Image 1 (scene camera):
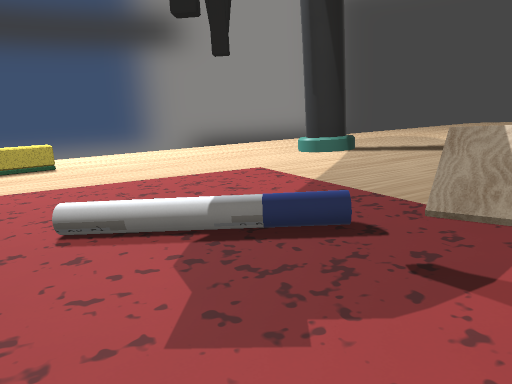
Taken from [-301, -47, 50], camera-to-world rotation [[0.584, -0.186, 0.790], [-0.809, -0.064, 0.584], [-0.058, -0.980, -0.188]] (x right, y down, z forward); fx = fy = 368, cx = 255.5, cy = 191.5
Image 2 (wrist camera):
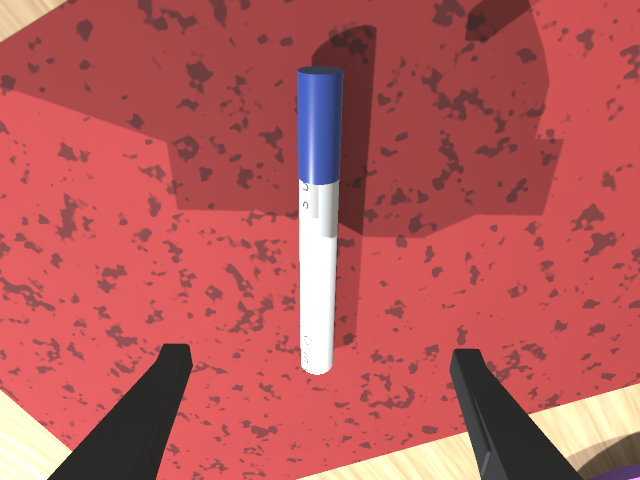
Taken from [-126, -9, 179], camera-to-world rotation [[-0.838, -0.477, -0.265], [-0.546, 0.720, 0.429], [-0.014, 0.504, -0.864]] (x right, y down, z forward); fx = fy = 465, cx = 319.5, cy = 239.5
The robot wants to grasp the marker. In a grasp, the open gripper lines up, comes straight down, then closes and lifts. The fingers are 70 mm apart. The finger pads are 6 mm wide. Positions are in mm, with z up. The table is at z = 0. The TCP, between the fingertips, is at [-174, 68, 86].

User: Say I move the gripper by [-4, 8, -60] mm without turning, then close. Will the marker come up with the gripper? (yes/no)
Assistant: no

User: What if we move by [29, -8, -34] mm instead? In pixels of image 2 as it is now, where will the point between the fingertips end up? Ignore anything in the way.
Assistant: [258, 223]

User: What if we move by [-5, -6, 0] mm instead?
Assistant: [348, 350]

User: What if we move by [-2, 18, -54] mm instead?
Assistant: [300, 288]

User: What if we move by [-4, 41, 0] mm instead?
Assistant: [259, 444]
